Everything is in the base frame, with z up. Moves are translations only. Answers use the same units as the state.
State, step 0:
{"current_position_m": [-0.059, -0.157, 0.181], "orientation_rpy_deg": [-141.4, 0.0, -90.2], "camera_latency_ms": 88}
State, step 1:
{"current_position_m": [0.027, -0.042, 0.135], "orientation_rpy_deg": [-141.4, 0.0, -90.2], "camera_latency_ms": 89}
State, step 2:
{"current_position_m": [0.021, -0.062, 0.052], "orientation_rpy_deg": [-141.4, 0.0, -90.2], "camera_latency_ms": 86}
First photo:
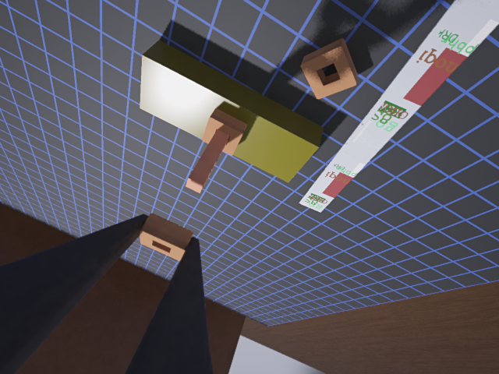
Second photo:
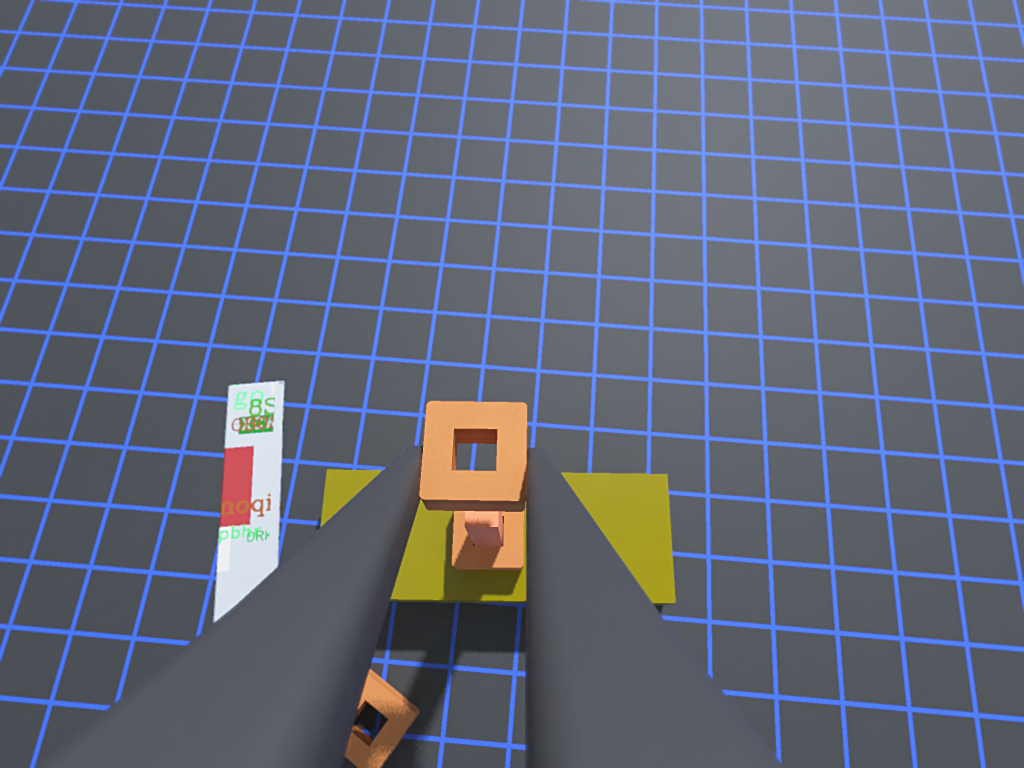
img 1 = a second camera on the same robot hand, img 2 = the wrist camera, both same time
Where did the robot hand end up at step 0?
[-0.059, -0.157, 0.181]

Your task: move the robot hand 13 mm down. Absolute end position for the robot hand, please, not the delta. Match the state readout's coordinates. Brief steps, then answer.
Now at [0.021, -0.062, 0.052]
Move by [0.000, 0.000, -0.013]
x: 0.021 + 0.000 = 0.021
y: -0.062 + 0.000 = -0.062
z: 0.052 - 0.013 = 0.039
Final answer: [0.021, -0.062, 0.039]

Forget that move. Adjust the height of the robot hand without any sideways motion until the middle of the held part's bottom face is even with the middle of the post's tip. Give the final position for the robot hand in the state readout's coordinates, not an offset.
[0.021, -0.062, 0.032]
